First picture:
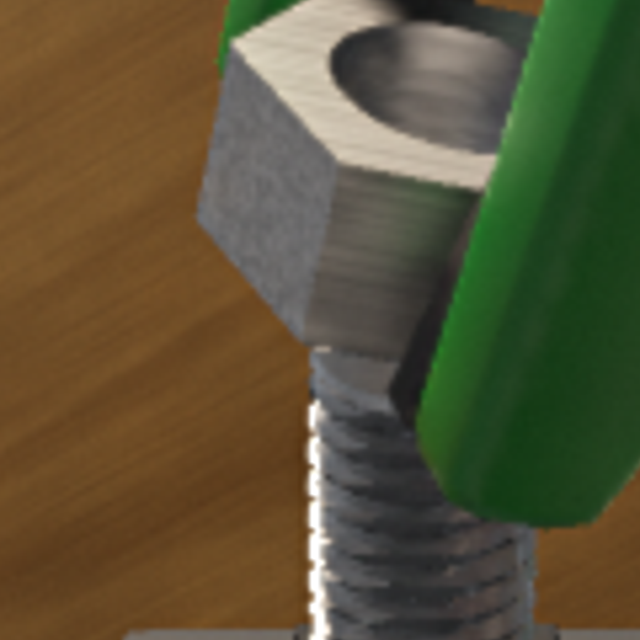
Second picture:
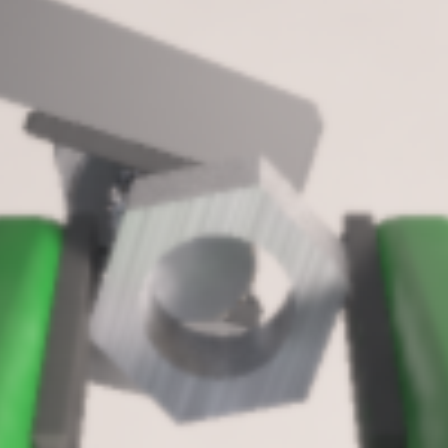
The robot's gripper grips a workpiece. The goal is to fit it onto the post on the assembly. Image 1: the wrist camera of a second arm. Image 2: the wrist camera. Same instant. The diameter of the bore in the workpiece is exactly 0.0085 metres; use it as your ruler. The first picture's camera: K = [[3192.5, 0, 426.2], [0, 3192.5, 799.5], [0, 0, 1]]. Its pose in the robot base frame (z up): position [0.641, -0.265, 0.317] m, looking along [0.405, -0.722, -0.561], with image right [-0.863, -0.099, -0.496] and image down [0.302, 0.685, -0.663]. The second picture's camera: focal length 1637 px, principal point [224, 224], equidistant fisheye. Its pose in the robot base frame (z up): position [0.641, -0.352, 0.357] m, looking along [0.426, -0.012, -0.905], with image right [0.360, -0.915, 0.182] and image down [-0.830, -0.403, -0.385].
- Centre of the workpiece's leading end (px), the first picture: [412, 268]
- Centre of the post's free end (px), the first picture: [424, 349]
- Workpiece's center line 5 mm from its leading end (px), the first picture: [444, 137]
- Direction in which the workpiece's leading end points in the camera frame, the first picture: [-0.22, 0.75, 0.62]
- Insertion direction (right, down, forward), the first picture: [0.00, 0.82, 0.58]
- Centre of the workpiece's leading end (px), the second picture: [221, 267]
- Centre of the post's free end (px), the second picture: [194, 262]
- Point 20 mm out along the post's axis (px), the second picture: [236, 323]
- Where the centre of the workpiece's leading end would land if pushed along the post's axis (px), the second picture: [216, 261]
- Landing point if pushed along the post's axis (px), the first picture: [412, 332]

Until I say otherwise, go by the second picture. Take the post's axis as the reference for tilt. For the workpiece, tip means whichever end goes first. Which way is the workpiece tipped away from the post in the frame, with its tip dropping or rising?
rising

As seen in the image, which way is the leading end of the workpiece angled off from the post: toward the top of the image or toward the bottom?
top

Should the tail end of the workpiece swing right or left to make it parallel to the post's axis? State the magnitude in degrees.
Right, 8 degrees

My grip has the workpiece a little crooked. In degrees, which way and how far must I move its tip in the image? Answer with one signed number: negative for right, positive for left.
8°

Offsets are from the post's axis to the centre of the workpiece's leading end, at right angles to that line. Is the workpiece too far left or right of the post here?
right

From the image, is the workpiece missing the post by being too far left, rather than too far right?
No
